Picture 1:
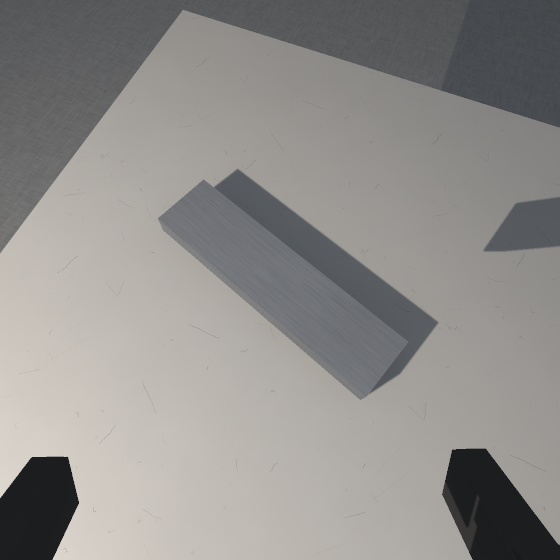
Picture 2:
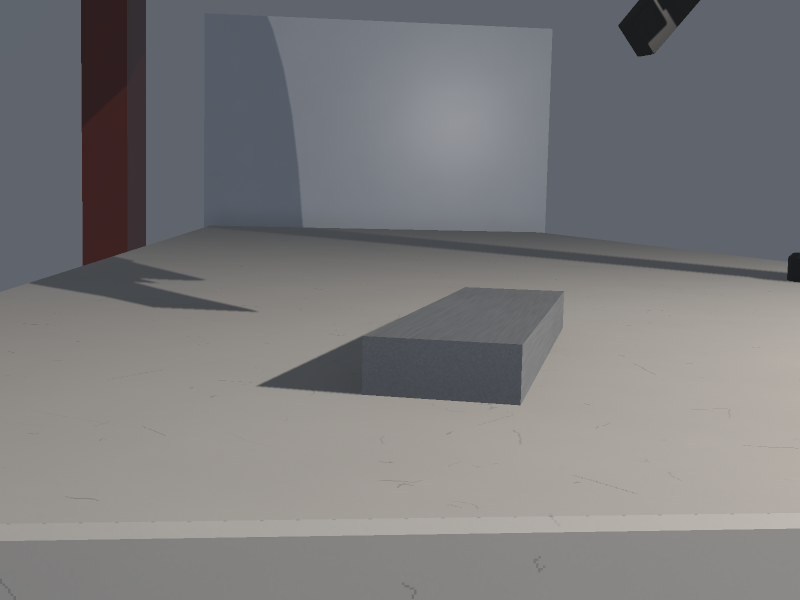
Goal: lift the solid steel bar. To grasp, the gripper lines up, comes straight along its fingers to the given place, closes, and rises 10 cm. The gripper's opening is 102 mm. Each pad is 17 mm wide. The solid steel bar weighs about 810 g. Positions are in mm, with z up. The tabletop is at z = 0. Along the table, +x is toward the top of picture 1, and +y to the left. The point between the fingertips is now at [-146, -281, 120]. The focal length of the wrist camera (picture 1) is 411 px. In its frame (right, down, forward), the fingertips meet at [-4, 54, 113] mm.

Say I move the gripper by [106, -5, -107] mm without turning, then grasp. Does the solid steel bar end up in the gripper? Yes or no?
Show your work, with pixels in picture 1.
Open fingertips: [190, 275] and [356, 275]
Their height above the table: 13 mm
Way in: clear.
The fingers overlap it by 12 mm from their tips.
They meet a corner or a slope.
That's too steep for friction to hold.
Answer: No

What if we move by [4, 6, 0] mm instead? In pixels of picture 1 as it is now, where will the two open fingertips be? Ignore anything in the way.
[56, 462] and [425, 455]

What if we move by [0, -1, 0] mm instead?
[76, 480] and [448, 472]

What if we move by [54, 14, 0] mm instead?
[60, 290] and [377, 289]
